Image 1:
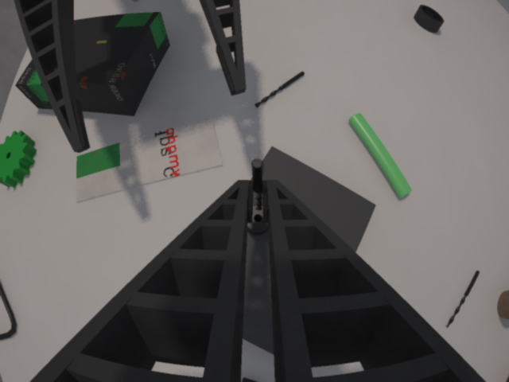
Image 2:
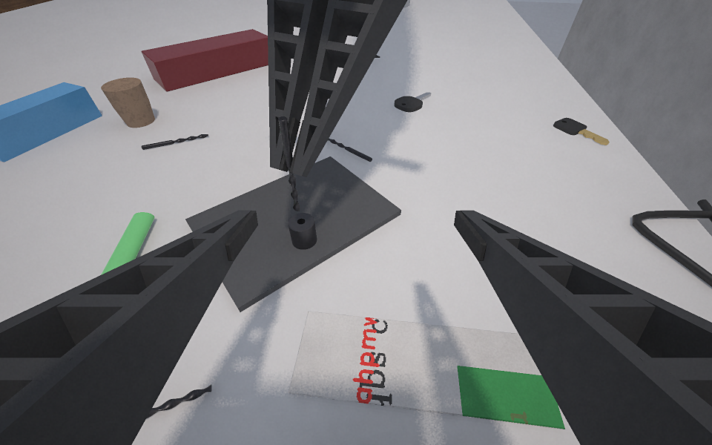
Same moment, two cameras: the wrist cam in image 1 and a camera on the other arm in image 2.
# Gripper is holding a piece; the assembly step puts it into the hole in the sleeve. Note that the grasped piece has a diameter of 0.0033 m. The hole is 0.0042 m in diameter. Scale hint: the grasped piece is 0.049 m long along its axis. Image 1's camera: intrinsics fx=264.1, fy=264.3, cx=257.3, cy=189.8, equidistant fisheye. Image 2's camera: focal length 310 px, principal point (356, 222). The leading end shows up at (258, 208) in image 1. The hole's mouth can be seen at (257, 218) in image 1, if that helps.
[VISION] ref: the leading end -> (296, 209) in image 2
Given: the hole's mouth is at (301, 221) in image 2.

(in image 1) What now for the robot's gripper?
Tilt the piece's rear end 3° to the right, pivoting on its leading end. Shift the piece 2.2 mm toward the bottom of the picture. Then push it straight in.
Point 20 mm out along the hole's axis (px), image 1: (259, 208)
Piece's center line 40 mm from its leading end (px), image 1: (257, 175)
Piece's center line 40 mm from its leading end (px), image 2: (285, 139)
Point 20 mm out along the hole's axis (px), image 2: (295, 191)
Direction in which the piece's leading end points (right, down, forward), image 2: [-0.04, 0.67, 0.74]
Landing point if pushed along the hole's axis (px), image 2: (299, 224)
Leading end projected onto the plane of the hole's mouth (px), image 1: (257, 213)
